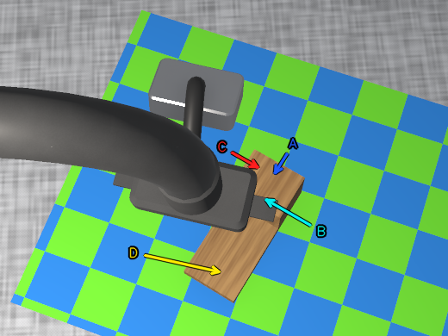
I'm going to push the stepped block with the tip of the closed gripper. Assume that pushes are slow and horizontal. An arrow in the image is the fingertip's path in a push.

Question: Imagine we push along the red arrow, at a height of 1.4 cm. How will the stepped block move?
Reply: It slides, and turns clockwise by about 20° (seen from above).
